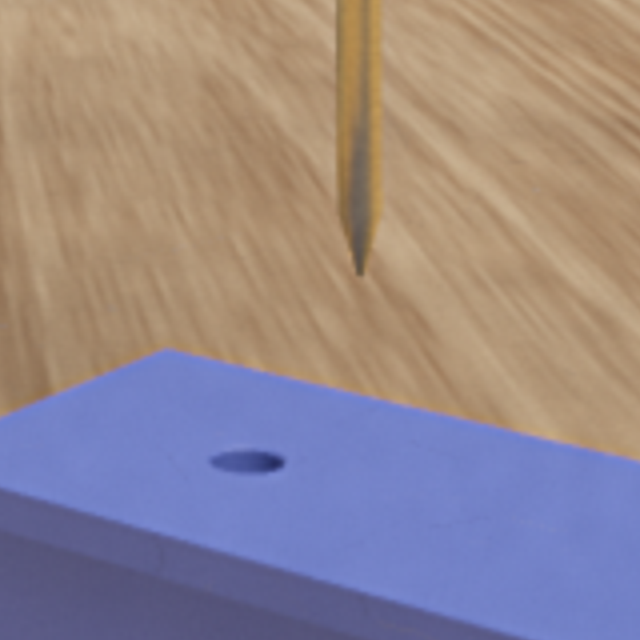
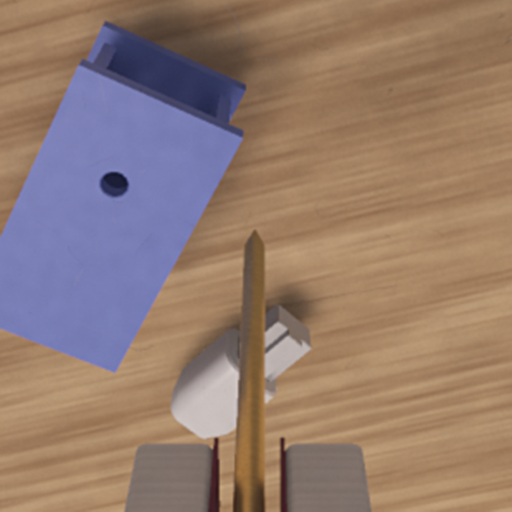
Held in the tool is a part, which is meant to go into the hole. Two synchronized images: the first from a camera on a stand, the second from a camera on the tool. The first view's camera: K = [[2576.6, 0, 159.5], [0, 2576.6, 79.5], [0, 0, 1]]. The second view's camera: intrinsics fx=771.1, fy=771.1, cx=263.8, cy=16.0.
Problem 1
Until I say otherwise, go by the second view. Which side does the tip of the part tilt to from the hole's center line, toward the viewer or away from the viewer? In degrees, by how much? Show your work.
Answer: Tip at (254, 230)
50 mm back along its center line: (250, 429)
If it were straight, that would be at (250, 441)
The difference has a component of 11.8 px toward the viewer
At about 5.7 px/mm, that's 11.8 / 5.7 = 2.1 mm
Its back end leans asin(2.1 / 50) = 2° that way, so its tip points away from the viewer
=> away, 2 deg

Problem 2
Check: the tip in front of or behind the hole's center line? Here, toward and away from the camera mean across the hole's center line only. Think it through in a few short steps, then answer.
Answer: The second view: tip at (254, 230), hole at (114, 184)
The first view: tip at (360, 276), hole at (247, 460)
Let g be the gap along the axis, d the offset away from the second view's camera, and s the offset to the right in the second view
s ≈ 29.6 mm
In the second view it looks 0.2 mm out along the axis: 0.54 g + 0.83 d - 0.14 s = 0.2
In the first view it looks 16.4 mm out along the axis: 0.94 g - 0.1 d + 0.33 s = 16.4
Solving: g = 7.1 mm, d = 0.6 mm
=> behind
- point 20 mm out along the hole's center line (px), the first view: (254, 213)
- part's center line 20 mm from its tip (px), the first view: (358, 53)
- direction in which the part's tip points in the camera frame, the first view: [0.02, 0.98, 0.20]
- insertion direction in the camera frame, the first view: [-0.02, 0.98, 0.21]
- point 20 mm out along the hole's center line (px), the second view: (93, 242)
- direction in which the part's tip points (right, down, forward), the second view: [0.00, -0.28, 0.96]
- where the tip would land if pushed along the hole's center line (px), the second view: (255, 210)
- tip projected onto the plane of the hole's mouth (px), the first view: (357, 353)

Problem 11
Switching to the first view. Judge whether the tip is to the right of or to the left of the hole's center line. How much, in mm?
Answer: right, 8.9 mm

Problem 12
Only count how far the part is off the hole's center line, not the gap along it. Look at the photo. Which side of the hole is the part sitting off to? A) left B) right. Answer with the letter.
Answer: B
